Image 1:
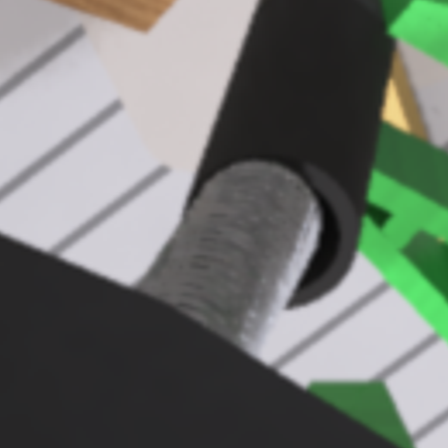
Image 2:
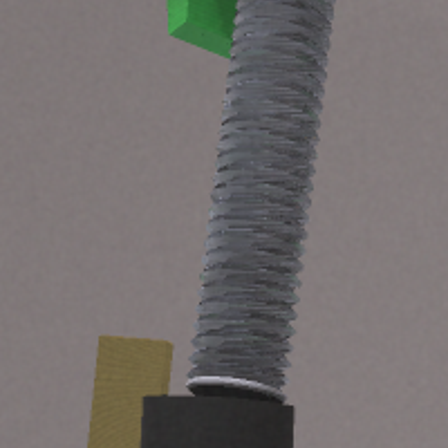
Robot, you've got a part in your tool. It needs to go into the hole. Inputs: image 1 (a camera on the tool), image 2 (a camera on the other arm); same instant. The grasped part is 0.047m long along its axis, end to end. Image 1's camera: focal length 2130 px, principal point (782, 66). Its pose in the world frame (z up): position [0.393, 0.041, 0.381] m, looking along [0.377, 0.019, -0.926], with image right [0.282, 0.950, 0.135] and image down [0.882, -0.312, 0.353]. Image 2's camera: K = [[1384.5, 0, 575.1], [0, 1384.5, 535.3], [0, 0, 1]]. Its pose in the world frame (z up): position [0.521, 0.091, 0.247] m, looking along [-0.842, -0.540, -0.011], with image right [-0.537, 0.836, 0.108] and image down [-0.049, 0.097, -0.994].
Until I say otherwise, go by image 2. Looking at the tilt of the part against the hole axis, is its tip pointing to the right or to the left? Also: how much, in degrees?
left, 4 deg
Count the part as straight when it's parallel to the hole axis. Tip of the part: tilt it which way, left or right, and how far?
4° to the right
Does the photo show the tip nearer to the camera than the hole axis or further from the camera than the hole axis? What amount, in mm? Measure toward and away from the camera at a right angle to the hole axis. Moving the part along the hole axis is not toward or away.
further, 1.1 mm
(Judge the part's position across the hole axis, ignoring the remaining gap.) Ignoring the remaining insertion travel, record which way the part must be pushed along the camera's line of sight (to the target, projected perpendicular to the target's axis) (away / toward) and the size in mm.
Toward, 1.1 mm
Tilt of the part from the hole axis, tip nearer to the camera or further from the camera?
nearer
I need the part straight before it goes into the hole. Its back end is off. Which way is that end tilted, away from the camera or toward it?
Away from the camera.
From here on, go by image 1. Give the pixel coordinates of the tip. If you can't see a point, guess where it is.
(259, 217)
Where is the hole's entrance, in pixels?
(270, 234)
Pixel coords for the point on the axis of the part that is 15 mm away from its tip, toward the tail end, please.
(205, 309)
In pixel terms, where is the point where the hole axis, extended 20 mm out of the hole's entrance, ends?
(225, 400)
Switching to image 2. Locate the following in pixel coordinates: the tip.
(236, 396)
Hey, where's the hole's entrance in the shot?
(219, 402)
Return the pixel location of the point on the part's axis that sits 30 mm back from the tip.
(282, 35)
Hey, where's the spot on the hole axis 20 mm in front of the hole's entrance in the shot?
(231, 144)
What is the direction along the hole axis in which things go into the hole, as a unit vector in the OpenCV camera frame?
[-0.05, 1.00, 0.01]
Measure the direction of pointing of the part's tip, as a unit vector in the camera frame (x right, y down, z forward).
[-0.10, 0.99, -0.12]
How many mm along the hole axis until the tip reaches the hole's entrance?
0.6 mm
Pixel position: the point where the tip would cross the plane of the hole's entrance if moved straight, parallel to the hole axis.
(235, 404)
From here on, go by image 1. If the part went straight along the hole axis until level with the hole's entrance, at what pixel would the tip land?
(261, 212)
